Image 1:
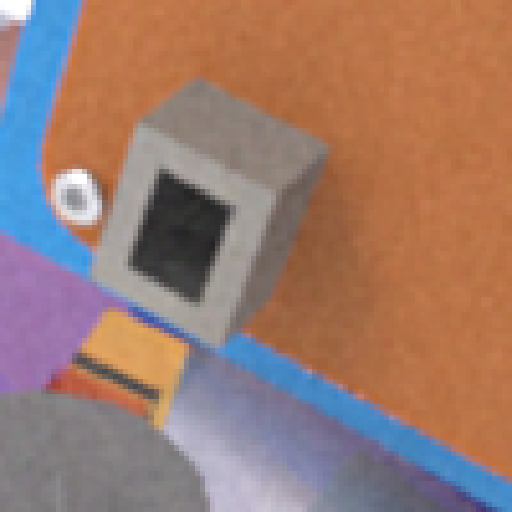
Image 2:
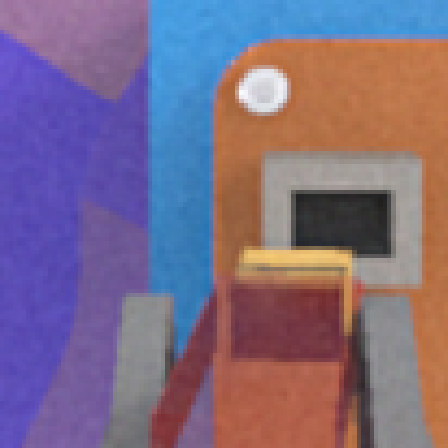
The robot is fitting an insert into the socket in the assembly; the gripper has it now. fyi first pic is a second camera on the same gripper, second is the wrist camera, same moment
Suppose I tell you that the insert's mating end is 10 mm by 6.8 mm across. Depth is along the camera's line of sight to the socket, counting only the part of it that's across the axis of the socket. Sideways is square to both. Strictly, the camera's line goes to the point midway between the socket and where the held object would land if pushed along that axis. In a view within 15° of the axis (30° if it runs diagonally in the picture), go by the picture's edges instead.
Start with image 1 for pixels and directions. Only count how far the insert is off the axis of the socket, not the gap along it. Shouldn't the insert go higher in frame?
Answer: Yes

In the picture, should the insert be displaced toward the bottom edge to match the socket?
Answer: No

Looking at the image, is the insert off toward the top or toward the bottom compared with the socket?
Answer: It's off toward the bottom of the image.

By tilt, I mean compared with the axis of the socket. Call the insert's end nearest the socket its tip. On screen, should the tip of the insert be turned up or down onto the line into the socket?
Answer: down

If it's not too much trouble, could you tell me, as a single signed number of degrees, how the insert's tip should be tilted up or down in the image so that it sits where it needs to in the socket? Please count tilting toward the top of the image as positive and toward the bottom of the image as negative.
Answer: -9°

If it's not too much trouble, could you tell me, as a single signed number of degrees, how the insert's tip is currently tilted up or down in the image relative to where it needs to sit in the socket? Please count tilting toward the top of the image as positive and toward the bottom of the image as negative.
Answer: +9°
